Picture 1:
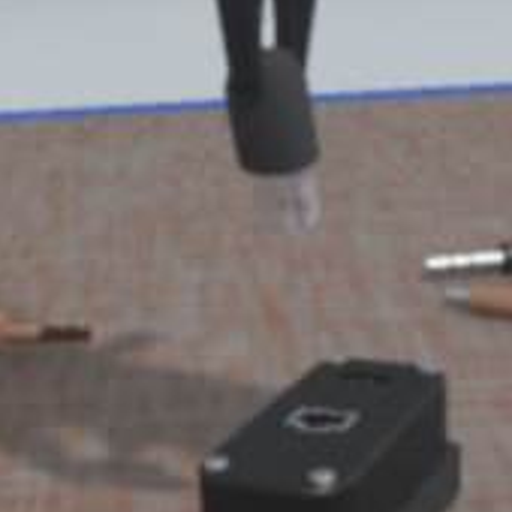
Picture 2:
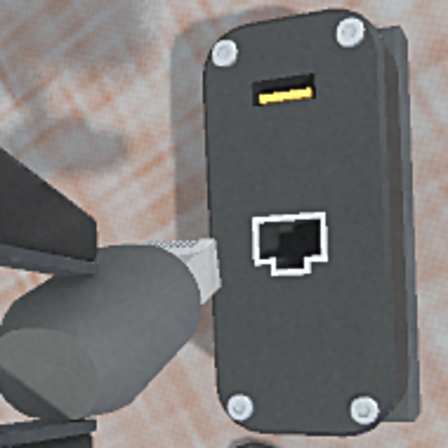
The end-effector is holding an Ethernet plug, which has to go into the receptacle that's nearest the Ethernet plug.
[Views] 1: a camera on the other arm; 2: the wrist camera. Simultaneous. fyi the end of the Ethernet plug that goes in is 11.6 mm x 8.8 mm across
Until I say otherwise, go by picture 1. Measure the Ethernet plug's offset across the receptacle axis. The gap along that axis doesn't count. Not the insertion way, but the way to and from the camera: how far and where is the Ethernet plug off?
2.6 mm too close to the camera
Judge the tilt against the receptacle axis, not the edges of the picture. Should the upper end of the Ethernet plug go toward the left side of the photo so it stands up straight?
No
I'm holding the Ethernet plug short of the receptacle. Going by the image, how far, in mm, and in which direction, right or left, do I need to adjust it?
5.0 mm, right
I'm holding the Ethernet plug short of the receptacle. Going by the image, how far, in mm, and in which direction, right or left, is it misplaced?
5.0 mm, left
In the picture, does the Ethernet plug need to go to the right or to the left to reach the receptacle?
It needs to go to the right.
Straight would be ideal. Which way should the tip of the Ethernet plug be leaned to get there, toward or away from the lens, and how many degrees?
Toward the lens, 15.6°
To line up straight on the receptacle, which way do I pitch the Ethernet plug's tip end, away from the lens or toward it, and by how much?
Toward the lens, 15.6°
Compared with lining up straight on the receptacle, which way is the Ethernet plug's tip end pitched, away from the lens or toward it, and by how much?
Away from the lens, 15.6°
